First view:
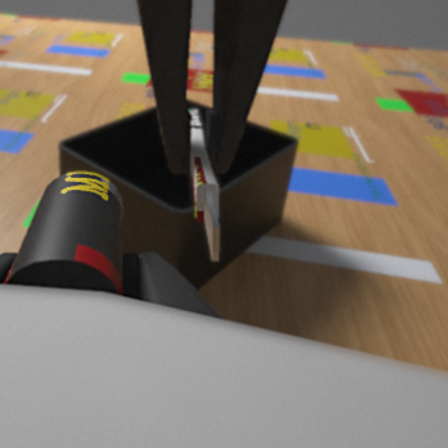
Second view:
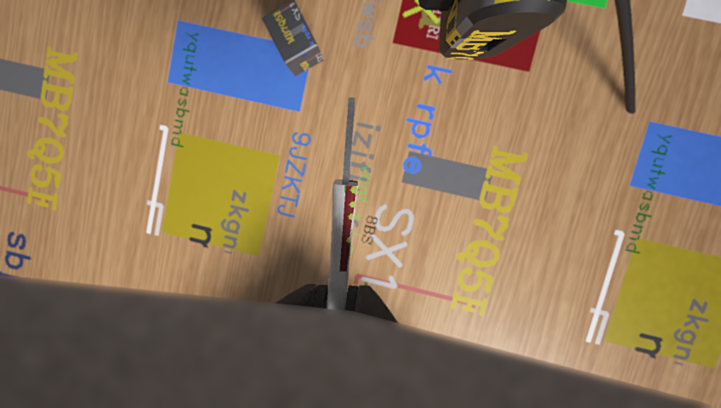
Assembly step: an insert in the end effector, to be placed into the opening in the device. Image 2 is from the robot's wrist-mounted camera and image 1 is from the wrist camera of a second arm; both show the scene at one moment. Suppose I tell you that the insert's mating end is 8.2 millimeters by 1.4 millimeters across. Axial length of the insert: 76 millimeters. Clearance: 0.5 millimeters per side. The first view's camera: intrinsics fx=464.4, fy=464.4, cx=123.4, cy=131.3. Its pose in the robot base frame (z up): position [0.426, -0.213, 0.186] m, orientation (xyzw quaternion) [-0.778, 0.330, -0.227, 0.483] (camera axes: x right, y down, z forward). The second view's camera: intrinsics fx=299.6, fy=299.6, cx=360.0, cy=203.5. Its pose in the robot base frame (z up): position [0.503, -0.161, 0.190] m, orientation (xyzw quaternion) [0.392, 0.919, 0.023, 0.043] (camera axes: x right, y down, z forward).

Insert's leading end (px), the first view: (215, 244)
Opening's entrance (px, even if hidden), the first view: (75, 269)
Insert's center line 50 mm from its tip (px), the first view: (196, 152)
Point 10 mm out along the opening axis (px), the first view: (80, 241)
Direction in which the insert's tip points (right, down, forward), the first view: [-0.07, 0.33, -0.94]
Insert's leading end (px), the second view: (352, 100)
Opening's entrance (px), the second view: (490, 46)
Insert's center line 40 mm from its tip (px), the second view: (338, 277)
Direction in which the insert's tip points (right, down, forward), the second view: [0.08, -0.98, -0.19]
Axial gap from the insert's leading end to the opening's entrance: 10.3 mm
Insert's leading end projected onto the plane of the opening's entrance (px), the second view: (352, 46)
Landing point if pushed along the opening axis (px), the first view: (226, 273)

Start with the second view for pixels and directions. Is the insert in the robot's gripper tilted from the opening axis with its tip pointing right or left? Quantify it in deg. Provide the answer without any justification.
Right, 3.5°

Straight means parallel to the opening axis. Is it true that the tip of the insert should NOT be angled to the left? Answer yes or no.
no

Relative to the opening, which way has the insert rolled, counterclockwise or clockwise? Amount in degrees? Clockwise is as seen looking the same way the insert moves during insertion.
Clockwise, 2.4°

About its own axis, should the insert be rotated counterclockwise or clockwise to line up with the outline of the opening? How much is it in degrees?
Counterclockwise, 2.4°

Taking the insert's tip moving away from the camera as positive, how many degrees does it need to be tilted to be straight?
-4.1°

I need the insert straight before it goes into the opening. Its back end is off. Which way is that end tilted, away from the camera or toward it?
Toward the camera.

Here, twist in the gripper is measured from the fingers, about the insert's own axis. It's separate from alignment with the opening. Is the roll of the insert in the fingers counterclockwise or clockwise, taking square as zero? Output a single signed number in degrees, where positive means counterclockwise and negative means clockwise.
-2.6
